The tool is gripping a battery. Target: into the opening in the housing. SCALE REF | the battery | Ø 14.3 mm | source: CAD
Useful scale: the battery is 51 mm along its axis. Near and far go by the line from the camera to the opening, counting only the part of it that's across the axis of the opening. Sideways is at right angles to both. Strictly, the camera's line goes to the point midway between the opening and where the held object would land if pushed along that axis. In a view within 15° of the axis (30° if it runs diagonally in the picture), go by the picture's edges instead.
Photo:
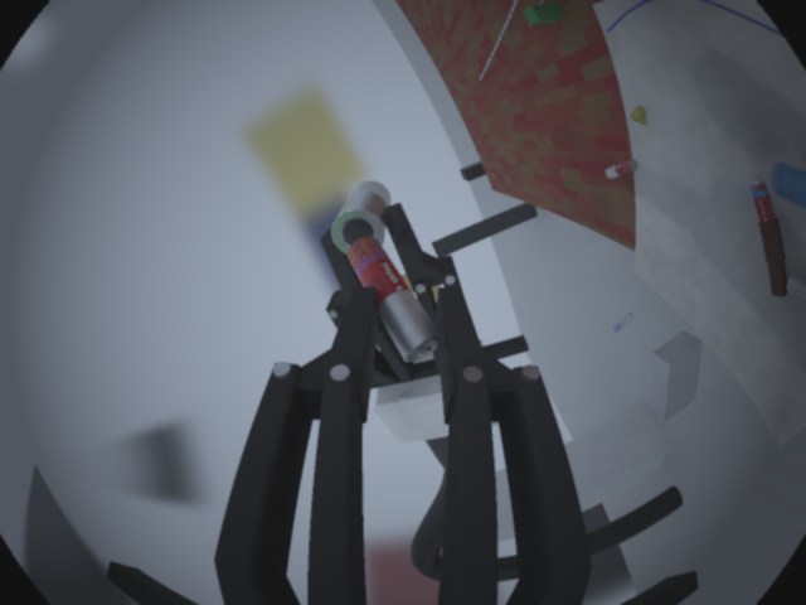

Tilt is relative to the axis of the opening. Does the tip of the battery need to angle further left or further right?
Further right
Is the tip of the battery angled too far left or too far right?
Too far left
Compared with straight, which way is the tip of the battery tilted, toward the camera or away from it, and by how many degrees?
Toward the camera, 8°
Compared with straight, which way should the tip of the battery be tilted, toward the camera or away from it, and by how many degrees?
Away from the camera, 8°
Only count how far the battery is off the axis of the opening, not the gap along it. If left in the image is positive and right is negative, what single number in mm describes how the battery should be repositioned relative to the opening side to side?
+4.3 mm
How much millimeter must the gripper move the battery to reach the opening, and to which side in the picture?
4.3 mm to the left
